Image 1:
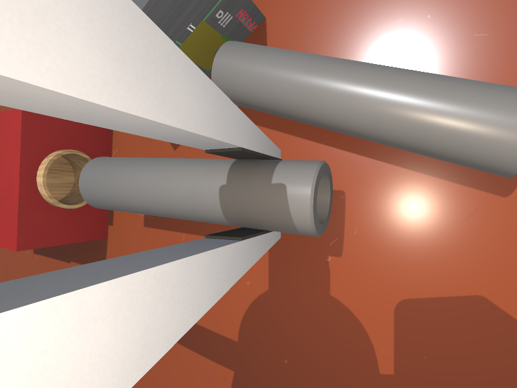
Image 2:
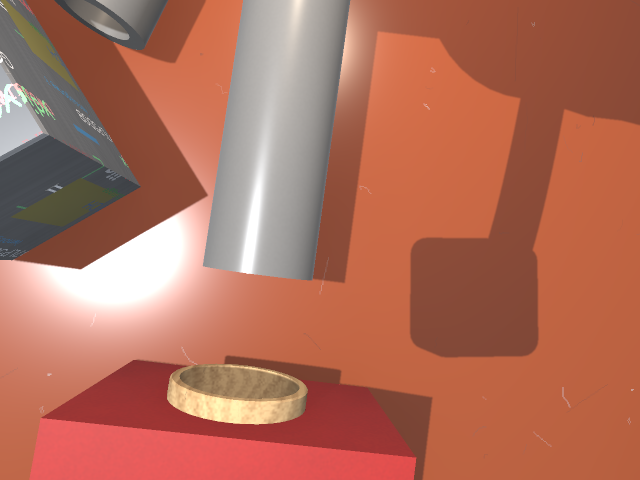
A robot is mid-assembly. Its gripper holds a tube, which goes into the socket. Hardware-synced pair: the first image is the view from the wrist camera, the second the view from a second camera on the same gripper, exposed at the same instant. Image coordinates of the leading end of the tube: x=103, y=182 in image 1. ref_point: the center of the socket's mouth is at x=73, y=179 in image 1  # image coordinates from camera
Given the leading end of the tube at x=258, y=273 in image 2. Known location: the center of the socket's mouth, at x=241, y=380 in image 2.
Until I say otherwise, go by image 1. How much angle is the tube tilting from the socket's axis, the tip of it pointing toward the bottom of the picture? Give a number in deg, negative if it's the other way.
0
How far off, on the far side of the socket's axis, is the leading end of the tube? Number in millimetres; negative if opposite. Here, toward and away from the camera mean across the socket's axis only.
-0.8
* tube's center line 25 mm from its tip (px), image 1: x=136, y=185
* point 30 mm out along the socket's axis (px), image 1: x=107, y=182
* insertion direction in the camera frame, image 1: [-0.89, -0.07, 0.44]
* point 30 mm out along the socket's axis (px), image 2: x=258, y=265
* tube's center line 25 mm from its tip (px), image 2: x=272, y=179
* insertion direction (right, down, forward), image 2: [-0.14, 0.99, -0.08]
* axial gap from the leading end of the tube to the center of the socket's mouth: 27.9 mm
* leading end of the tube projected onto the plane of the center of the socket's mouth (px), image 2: x=242, y=381
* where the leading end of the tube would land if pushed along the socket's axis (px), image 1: x=72, y=180
